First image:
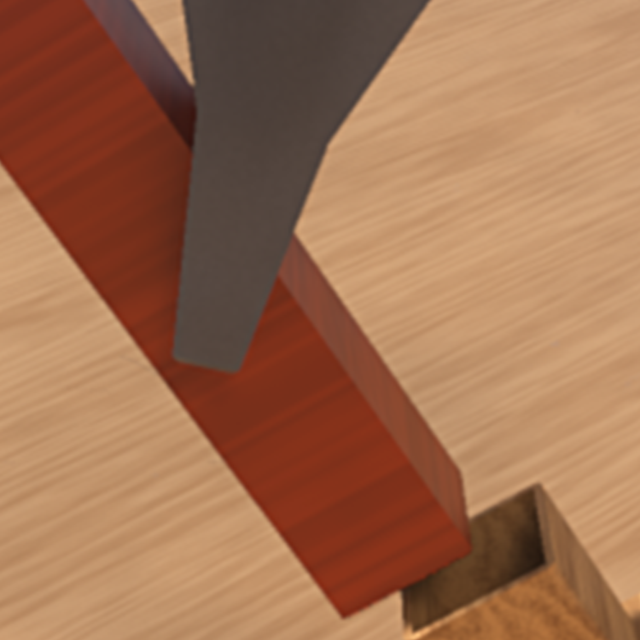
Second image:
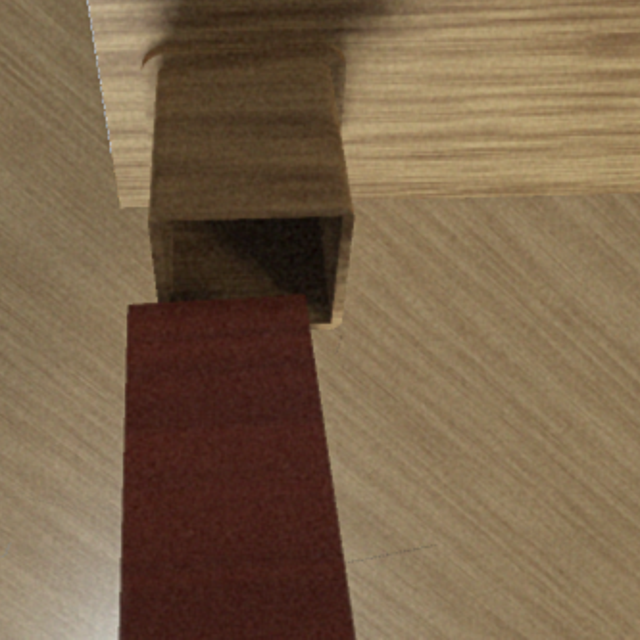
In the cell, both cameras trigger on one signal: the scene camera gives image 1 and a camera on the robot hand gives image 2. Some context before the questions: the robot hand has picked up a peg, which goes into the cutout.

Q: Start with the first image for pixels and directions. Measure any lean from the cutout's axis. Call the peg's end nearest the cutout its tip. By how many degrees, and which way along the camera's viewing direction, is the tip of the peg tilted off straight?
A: 2° away from the camera
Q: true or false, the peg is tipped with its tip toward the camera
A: false
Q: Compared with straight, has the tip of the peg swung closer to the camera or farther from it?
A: farther
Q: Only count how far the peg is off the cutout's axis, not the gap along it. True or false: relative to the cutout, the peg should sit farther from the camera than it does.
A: False
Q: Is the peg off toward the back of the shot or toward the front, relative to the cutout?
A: Toward the back
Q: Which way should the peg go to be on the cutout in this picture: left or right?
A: right
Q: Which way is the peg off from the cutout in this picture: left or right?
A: left
